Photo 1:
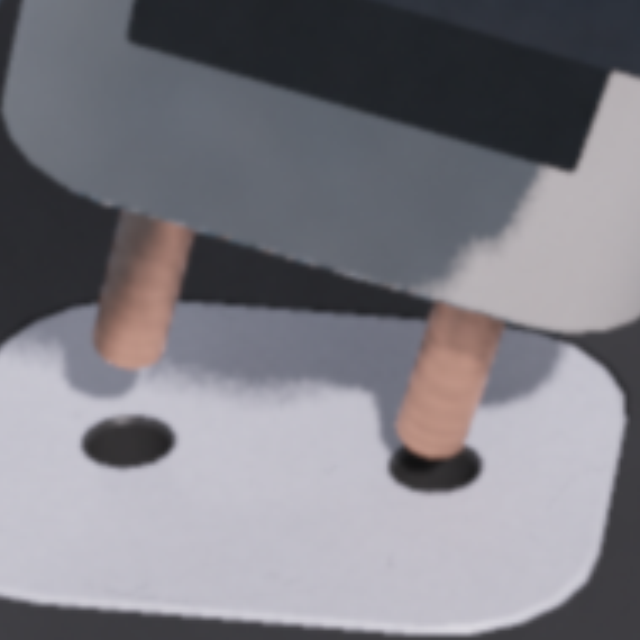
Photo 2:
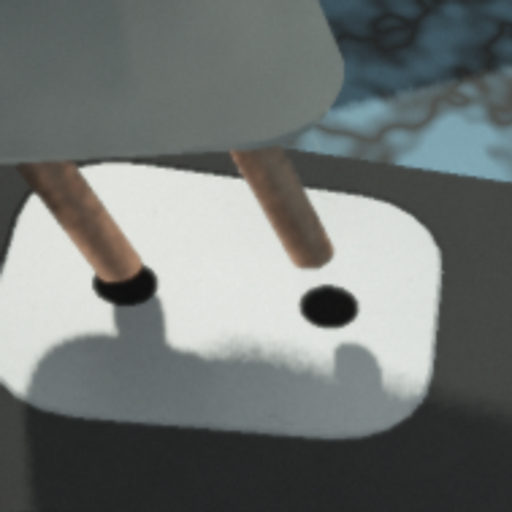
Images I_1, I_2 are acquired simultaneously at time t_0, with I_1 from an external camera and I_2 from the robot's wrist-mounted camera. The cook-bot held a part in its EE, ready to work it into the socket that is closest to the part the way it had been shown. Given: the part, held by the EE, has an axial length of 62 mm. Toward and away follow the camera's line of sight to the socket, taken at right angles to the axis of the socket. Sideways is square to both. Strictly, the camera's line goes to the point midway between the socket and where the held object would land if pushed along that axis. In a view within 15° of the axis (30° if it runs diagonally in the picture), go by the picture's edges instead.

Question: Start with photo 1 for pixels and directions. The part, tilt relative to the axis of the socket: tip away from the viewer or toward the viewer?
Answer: away
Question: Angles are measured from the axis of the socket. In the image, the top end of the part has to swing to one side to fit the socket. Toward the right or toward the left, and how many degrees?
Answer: Toward the left, 13°
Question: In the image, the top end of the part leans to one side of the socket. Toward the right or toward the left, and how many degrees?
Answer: Toward the right, 13°
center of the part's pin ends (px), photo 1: (278, 392)
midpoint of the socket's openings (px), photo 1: (281, 453)
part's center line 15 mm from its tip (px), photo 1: (330, 211)
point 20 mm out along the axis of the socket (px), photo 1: (270, 172)
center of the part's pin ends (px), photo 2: (219, 264)
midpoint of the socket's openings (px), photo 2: (229, 295)
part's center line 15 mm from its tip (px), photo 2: (131, 126)
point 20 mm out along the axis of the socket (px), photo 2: (173, 139)
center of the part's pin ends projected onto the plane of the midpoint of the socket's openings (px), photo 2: (230, 295)
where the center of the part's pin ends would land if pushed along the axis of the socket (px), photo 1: (280, 453)
